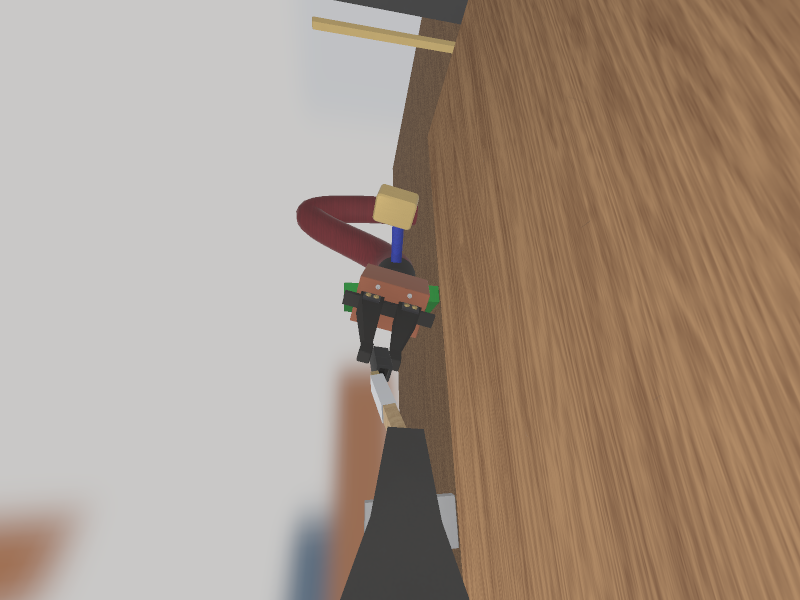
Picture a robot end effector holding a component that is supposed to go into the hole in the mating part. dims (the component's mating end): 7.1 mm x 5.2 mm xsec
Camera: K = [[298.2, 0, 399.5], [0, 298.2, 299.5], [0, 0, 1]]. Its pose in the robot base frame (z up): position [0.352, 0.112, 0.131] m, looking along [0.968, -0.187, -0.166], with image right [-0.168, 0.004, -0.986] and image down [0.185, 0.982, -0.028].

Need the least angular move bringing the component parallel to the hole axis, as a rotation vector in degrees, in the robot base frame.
[3, 4, -8]

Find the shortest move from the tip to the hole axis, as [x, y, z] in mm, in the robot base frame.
[0.6, 0.5, -6.1]

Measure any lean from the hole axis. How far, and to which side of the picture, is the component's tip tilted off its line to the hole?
7° to the left

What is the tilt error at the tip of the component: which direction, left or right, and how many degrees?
Left, 7°

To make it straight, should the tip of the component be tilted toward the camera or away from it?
The tip should be tilted 7° toward the camera.

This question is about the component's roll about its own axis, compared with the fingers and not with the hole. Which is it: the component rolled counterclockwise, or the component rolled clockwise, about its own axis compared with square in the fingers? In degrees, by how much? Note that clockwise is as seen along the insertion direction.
Hard to tell from this view: probably between 17 deg clockwise and 11 deg counterclockwise. A closer look or another angle would help.

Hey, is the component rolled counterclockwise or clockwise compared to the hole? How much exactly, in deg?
Can't tell exactly from this view: probably between 1 deg clockwise and 27 deg counterclockwise. A closer look or another angle would help.

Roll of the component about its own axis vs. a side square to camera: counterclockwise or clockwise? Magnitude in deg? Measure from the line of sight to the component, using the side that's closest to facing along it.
Unclear from this view: probably between 22 deg clockwise and 6 deg counterclockwise. A closer look or another angle would help.

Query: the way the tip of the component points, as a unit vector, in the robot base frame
[0.90, -0.43, 0.13]
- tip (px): (374, 375)
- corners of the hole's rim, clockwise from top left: (380, 368), (388, 369), (385, 379), (377, 378)
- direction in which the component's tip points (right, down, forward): [-0.28, -0.26, 0.93]
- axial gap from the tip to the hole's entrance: 2.8 mm
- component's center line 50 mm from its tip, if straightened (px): (384, 436)
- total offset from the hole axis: 6.2 mm
